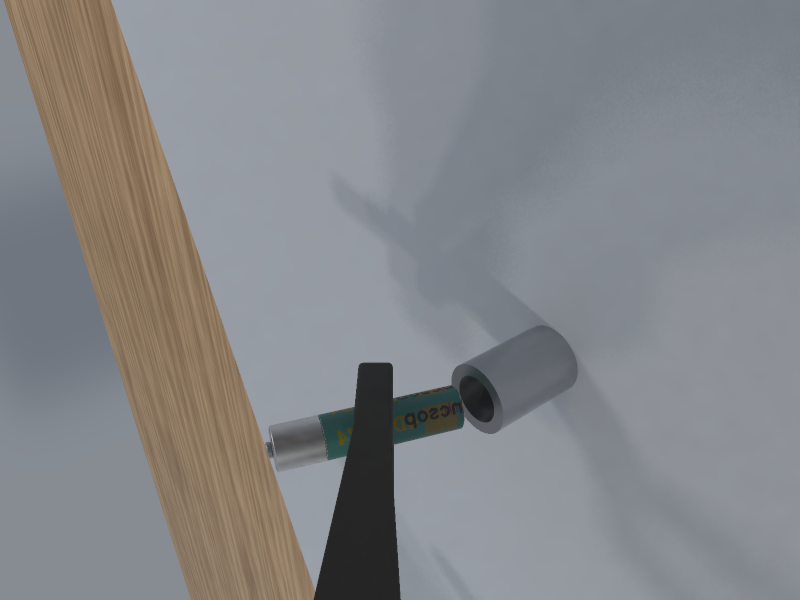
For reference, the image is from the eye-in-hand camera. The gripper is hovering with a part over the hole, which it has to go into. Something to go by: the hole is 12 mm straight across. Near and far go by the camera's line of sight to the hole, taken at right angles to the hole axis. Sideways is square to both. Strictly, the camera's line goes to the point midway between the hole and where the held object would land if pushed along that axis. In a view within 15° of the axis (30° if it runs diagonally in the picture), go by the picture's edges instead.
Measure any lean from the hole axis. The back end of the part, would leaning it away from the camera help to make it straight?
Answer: No
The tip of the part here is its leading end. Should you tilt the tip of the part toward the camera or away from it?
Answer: away
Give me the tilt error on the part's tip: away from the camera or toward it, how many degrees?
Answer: Toward the camera, 13°
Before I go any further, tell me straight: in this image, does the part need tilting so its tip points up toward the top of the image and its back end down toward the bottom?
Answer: Yes
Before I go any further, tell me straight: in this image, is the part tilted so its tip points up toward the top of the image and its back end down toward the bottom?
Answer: No
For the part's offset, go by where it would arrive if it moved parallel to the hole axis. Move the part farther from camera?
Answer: No
